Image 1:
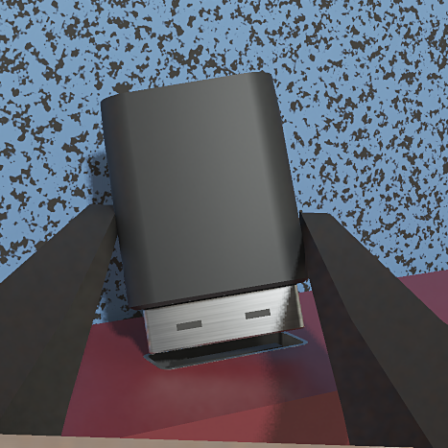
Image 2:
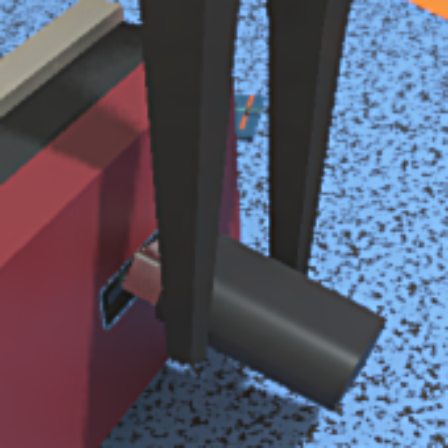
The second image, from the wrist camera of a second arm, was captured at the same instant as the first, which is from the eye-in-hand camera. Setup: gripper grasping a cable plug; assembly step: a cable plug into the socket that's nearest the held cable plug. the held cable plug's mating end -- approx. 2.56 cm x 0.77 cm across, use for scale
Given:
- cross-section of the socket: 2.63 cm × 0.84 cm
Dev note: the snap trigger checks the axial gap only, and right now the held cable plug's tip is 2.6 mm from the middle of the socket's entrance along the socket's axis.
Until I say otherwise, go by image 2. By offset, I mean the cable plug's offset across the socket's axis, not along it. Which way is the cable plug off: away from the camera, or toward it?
toward
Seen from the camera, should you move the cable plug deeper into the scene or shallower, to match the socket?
Deeper
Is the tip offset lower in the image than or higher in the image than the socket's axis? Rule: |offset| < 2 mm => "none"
higher
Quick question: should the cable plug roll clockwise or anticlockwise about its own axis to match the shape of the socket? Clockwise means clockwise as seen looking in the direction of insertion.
anticlockwise
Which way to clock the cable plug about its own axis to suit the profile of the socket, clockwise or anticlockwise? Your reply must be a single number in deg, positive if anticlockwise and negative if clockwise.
+26
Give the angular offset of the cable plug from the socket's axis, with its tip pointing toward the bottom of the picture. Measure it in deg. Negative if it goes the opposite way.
-11
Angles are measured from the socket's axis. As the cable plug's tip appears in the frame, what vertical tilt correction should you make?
Tip tilted down
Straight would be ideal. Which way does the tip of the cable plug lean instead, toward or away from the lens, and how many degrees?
Toward the lens, 12°
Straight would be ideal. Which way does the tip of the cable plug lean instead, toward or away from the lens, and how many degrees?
Toward the lens, 12°
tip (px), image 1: (227, 340)
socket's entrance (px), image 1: (227, 349)
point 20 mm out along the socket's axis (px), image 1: (223, 232)
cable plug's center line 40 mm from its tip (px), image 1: (189, 107)
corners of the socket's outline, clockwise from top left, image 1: (145, 355), (281, 331), (306, 343), (165, 369)
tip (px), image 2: (155, 255)
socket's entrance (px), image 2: (141, 269)
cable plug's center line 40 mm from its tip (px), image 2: (346, 356)
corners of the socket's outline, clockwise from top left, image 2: (174, 213), (177, 248), (105, 328), (100, 293)
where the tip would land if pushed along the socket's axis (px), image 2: (143, 251)
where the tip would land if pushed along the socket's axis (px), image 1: (227, 355)
